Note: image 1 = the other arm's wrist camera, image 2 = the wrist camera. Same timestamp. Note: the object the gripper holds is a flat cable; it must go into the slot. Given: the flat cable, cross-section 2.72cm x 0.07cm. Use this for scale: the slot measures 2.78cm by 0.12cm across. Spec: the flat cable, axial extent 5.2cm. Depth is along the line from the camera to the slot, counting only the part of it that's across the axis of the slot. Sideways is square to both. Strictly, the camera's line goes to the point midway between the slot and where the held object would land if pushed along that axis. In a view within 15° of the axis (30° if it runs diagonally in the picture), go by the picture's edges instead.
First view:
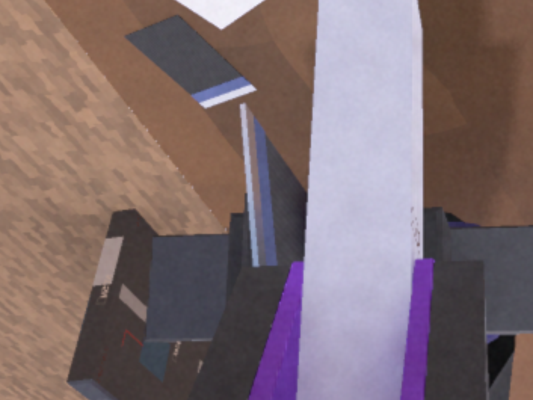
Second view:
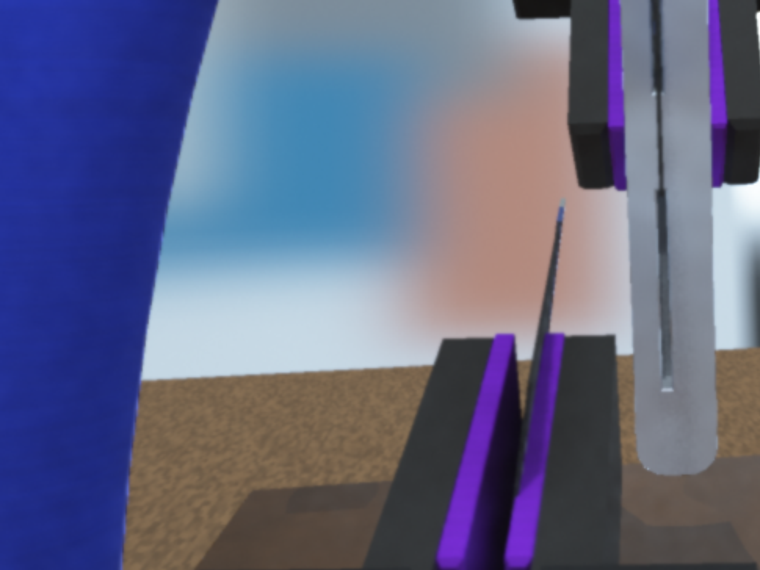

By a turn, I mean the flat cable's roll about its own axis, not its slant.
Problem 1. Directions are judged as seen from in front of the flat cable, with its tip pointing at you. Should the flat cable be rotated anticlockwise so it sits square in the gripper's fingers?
no
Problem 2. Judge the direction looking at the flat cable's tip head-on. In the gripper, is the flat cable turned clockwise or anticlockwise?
anticlockwise
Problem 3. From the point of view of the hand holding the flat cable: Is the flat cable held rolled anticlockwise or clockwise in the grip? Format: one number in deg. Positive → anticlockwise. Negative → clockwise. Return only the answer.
-9
